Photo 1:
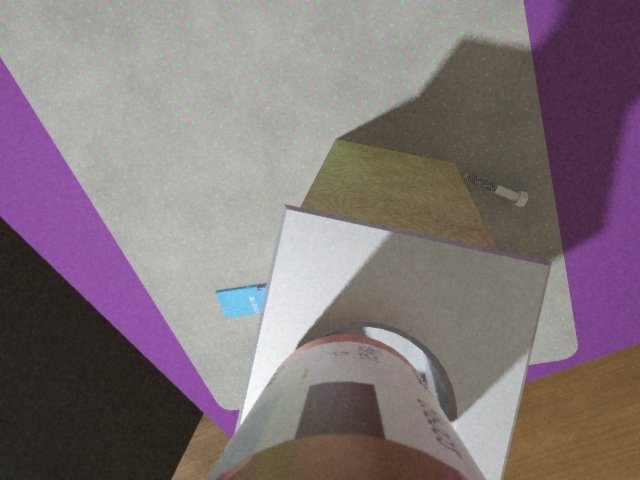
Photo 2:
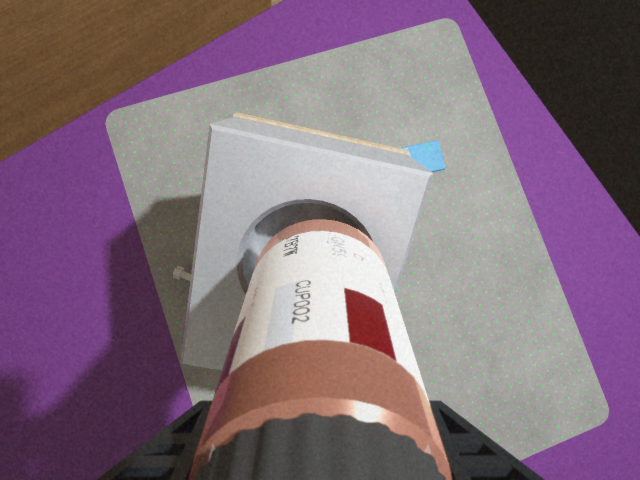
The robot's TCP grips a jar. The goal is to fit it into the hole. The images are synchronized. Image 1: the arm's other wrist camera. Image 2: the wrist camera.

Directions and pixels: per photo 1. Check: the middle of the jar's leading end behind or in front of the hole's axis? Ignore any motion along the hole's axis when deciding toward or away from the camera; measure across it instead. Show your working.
Photo 1: leading end at [346, 420], hole at [363, 413]
Photo 2: leading end at [320, 278], hole at [307, 267]
Let g be the gap along the axis, d the offset away from photo 1's camera, and s the offset to the right in photo 1
s ≈ -5.2 mm
In photo 1 it looks 1.5 mm out along the axis: 0.41 g + 0.91 d + 0.04 s = 1.5
In photo 2 it looks 3.7 mm out along the axis: 0.41 g - 0.91 d + 0.12 s = 3.7
Solving: g = 7.4 mm, d = -1.4 mm
So: In front

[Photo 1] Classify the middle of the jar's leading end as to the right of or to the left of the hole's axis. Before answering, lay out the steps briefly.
Leading end at [346, 420], hole at [363, 413]
Gap along the axis ≈ 7.3 mm
Pushed straight in, it lands at [346, 409]
Its miss has a component of 17.0 px to the left
Scale that way ≈ 3.3 px/mm
Offset = 17.0 / 3.3 = 5.2 mm
So: Left

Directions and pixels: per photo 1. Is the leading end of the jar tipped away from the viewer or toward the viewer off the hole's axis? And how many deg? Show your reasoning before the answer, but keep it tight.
If it were straight, the jar would be seen about 25° from end-on
It's seen about 21° from end-on
Its rear end leans 25 - 21 = 4° toward the viewer, so its leading end points away from the viewer
So: Away, 4°

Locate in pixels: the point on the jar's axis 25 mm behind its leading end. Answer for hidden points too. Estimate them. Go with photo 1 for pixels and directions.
[346, 464]

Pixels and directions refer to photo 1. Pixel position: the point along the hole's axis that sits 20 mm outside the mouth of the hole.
[367, 448]

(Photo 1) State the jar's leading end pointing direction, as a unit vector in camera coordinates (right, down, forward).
[0.06, 0.06, 1.00]

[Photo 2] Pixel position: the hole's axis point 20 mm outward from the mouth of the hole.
[305, 291]

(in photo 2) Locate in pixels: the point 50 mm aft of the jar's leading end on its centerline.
[320, 371]

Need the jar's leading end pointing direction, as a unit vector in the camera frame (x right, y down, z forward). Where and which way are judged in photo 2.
[0.00, -0.39, 0.92]

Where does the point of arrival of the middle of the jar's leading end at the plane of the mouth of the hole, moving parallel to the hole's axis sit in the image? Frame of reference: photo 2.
[320, 270]
